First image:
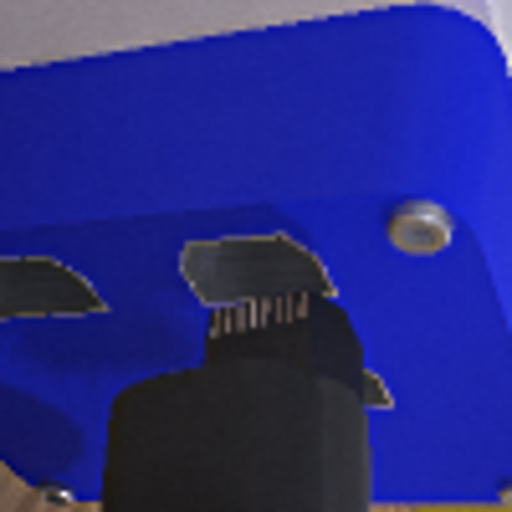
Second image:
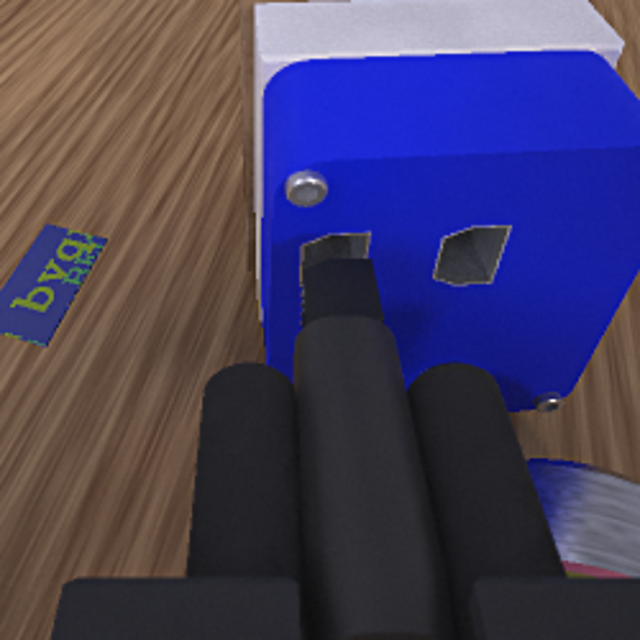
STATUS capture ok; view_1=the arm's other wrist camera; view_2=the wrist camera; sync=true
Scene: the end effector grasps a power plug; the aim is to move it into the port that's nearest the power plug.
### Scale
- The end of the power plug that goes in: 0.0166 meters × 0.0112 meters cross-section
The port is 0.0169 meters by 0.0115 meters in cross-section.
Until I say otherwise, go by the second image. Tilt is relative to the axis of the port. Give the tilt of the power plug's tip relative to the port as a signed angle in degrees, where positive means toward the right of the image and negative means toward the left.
+2°
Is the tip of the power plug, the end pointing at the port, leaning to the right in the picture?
Yes
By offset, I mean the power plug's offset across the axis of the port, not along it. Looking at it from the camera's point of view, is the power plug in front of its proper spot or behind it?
front
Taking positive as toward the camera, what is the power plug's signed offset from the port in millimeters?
+5.8 mm
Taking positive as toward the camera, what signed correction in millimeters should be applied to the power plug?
-5.8 mm
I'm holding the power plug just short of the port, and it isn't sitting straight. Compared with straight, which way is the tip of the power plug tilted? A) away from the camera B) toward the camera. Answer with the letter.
A
